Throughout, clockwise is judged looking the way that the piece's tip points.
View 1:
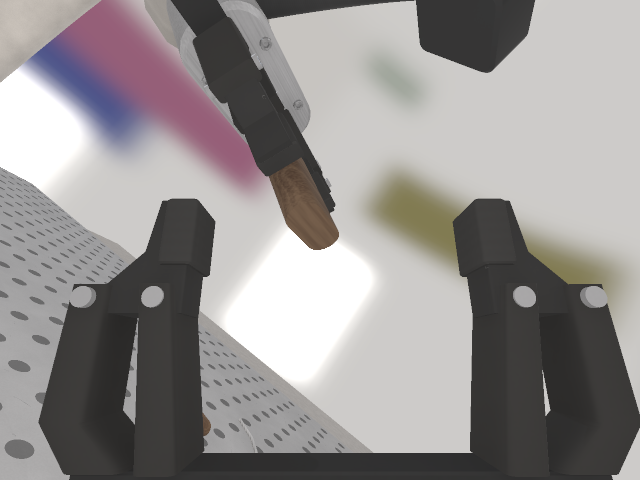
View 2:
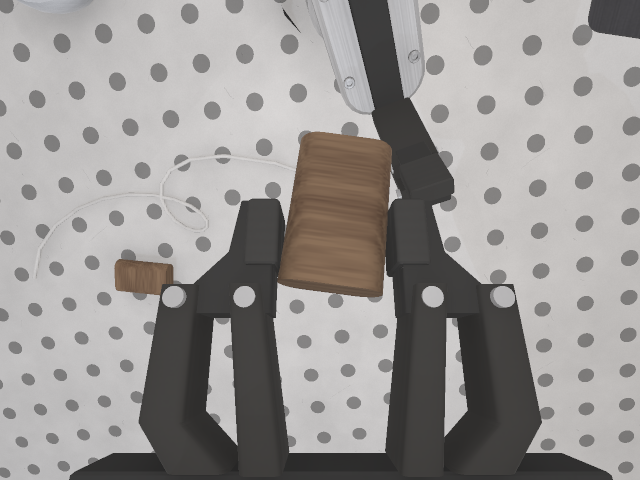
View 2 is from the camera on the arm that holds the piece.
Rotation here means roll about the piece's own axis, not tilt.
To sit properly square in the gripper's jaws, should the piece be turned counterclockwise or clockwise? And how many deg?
2.6 degrees counterclockwise

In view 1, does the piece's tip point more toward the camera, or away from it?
Toward
